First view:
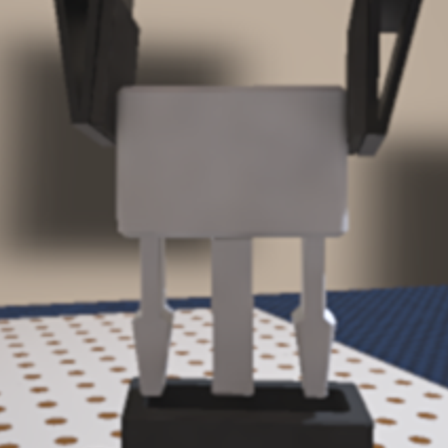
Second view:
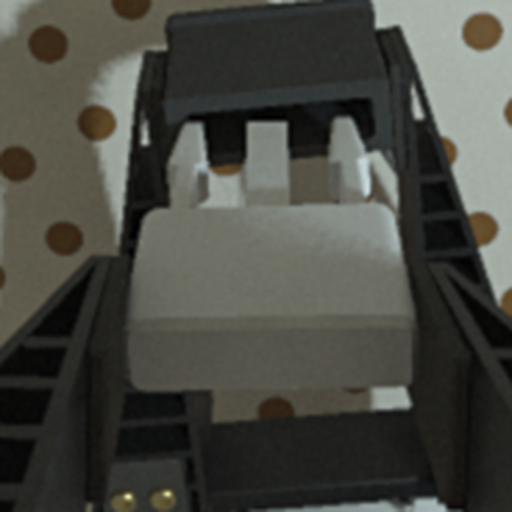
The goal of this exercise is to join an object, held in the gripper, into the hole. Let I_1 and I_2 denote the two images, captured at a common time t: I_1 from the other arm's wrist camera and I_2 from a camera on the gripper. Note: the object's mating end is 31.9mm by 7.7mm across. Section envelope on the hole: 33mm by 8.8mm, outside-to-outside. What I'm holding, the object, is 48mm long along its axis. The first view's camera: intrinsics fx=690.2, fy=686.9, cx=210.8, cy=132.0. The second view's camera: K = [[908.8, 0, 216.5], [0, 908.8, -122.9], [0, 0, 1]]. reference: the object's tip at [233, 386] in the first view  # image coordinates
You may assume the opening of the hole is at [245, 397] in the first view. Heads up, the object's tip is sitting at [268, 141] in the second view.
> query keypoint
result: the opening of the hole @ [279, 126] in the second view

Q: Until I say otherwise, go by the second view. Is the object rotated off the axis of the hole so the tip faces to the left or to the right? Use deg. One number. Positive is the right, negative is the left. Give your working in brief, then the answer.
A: Tip at [268, 141]
30 mm back along its center line: [268, 258]
If it were straight, that would be at [277, 271]
The difference has a component of 7.5 px to the left
At about 7.16 px/mm, that's 7.5 / 7.16 = 1.0 mm
Its tail end leans asin(1.0 / 30) = 2° that way, so its tip points to the right
So: 2
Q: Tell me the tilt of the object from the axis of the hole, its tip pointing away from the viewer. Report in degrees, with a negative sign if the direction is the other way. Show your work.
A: Tip at [268, 141]
30 mm back along its center line: [268, 258]
If it were straight, that would be at [277, 271]
The difference has a component of 13.1 px toward the viewer
At about 5.73 px/mm, that's 13.1 / 5.73 = 2.3 mm
Its tail end leans asin(2.3 / 30) = 4° that way, so its tip points away from the viewer
So: 4
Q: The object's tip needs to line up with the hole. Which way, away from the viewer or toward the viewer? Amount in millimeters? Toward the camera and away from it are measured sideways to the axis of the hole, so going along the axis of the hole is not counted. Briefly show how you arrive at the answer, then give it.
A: The second view: tip at [268, 141], hole at [279, 126]
The first view: tip at [233, 386], hole at [245, 397]
Let g be the gap along the axis, d the offset away from the second view's camera, and s the offset to the right in the second view
s ≈ -2.1 mm
In the second view it looks 2.2 mm out along the axis: 0.57 g + 0.82 d + 0.01 s = 2.2
In the first view it looks 1.5 mm out along the axis: 0.9 g - 0.43 d + 0.02 s = 1.5
Solving: g = 2.3 mm, d = 1.1 mm
So: 1.1 mm toward
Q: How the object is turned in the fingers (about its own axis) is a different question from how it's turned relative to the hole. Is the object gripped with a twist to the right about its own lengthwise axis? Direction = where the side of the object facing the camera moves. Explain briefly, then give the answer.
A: Across its tip, its midline runs from [184, 143] to [352, 138]
Square in the fingers, that would run from [184, 137] to [352, 145]
So it's rolled about 5° to the left
So: no
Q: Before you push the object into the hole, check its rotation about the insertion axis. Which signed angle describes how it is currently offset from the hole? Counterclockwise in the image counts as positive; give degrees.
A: -3°
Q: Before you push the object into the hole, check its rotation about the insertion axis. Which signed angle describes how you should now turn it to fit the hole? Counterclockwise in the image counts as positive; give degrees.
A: +3°
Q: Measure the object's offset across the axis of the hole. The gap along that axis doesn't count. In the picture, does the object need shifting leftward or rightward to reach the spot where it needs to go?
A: It needs shifting rightward.
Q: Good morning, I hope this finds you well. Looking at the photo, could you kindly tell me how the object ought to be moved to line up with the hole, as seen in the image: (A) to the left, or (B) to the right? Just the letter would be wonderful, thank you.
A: B
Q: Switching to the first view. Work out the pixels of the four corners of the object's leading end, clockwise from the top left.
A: [147, 377], [320, 378], [326, 397], [140, 394]
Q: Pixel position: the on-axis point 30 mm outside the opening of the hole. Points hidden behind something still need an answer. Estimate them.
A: [251, 215]
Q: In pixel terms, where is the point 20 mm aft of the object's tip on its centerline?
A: [232, 262]
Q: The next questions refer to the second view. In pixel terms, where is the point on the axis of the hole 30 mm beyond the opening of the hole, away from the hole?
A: [290, 252]
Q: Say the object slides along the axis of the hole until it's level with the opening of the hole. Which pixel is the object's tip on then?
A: [267, 133]
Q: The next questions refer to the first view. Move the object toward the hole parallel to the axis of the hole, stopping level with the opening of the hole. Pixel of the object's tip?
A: [232, 400]
